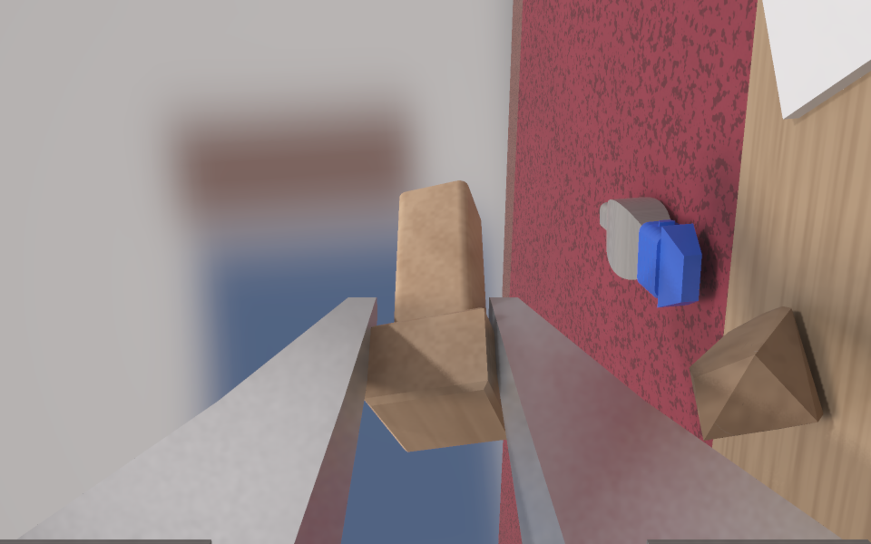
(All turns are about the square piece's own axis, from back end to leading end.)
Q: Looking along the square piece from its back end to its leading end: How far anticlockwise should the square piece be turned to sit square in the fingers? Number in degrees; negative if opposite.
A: -17

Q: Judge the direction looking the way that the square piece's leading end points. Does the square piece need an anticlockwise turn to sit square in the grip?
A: no

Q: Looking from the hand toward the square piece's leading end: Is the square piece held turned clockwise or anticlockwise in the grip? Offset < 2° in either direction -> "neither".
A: anticlockwise
